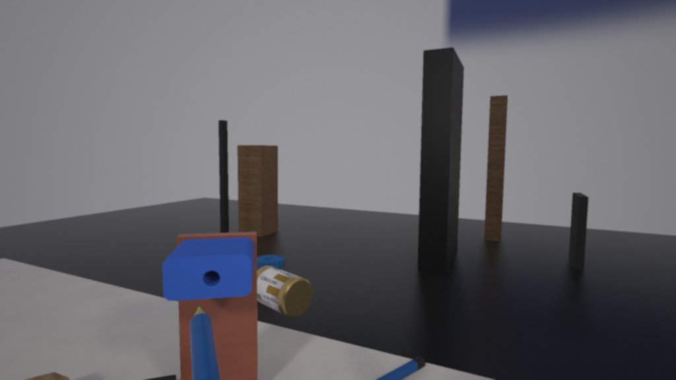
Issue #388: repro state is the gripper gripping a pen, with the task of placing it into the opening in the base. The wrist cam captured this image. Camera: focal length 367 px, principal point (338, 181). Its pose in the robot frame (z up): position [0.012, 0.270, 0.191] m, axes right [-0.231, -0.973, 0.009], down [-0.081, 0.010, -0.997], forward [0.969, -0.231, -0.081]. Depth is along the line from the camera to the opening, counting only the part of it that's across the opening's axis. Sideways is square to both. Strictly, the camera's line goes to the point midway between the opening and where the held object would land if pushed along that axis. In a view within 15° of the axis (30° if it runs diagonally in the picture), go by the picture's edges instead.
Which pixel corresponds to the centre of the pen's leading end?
(199, 307)
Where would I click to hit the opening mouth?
(211, 278)
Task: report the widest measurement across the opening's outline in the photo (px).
17
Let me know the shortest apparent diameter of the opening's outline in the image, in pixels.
15
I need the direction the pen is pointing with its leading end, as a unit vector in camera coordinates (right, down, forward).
[-0.39, -0.14, 0.91]
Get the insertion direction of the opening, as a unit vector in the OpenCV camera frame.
[-0.19, -0.08, 0.98]
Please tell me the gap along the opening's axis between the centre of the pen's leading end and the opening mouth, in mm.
45.1
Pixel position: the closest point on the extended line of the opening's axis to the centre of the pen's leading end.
(198, 309)
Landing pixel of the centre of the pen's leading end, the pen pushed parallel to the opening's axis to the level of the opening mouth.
(211, 277)
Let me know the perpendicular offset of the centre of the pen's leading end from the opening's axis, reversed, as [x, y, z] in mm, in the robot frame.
[0.0, 0.3, -1.0]
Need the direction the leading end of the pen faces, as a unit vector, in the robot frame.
[0.98, 0.17, 0.07]
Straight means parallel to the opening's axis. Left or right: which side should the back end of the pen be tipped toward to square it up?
Left
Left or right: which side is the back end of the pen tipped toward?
Right
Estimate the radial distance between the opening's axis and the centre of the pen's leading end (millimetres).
1.0
